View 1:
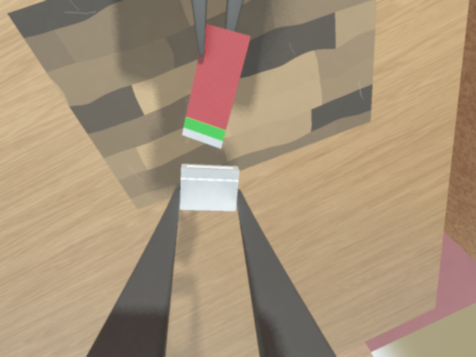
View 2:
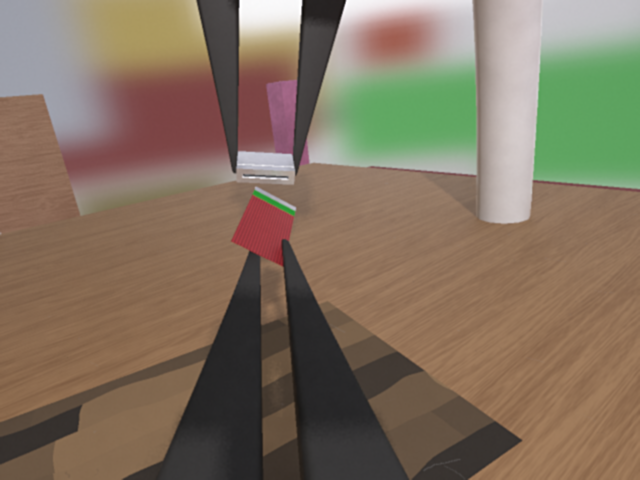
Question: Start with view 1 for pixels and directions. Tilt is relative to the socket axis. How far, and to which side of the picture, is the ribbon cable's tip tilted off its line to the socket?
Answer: 10.1° to the left
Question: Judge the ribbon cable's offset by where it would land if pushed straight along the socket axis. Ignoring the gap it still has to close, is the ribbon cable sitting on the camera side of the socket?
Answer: No
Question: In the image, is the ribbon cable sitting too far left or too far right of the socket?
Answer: Left
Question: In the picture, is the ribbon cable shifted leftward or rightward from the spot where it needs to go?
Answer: It's shifted leftward.
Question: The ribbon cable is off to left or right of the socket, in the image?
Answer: Left
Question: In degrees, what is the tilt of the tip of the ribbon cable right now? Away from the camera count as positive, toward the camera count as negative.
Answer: +3.3°
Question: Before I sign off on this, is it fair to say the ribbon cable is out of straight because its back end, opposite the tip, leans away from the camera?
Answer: No
